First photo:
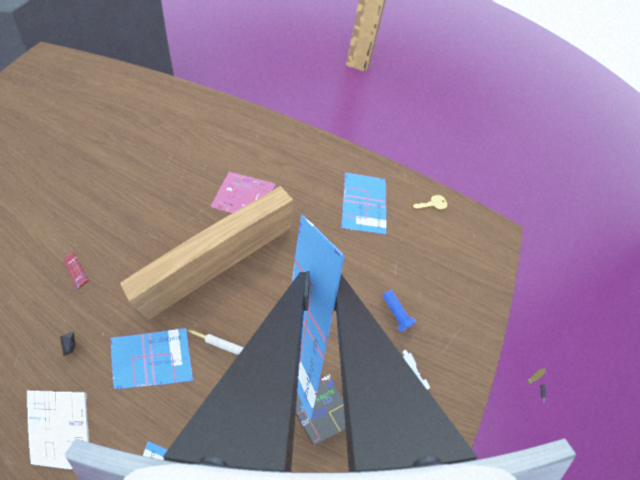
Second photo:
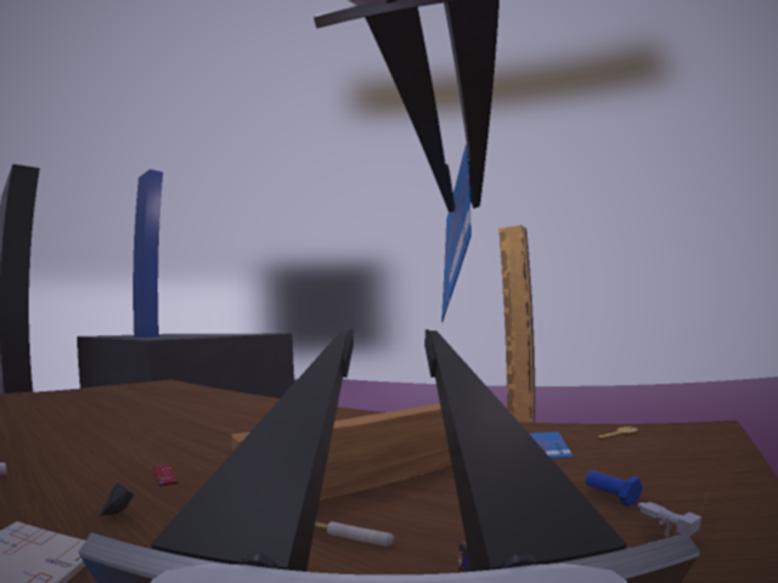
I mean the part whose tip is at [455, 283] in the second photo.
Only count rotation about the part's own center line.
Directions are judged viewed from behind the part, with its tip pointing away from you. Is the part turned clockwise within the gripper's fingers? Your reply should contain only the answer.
No
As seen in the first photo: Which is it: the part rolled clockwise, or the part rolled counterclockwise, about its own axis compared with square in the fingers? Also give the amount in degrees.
Counterclockwise, 19 degrees
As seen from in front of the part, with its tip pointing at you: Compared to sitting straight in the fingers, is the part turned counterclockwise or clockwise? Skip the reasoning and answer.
Clockwise
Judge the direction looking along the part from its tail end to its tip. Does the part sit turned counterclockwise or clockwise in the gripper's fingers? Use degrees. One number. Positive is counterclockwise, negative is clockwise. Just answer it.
+19
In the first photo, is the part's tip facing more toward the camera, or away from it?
Away
